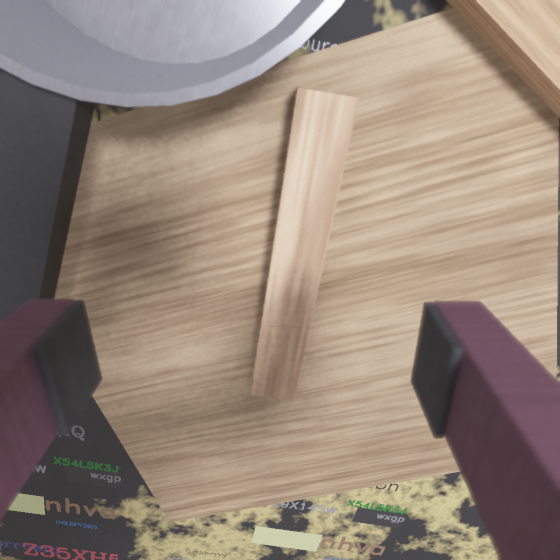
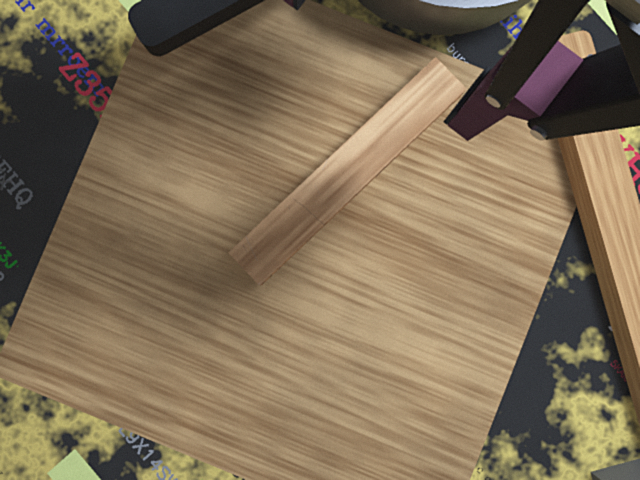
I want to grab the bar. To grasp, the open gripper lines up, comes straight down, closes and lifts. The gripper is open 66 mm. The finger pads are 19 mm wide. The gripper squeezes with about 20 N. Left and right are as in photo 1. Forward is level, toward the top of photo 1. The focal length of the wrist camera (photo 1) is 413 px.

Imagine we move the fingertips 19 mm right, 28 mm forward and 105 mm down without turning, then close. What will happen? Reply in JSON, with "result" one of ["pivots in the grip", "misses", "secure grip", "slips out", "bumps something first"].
{"result": "secure grip"}
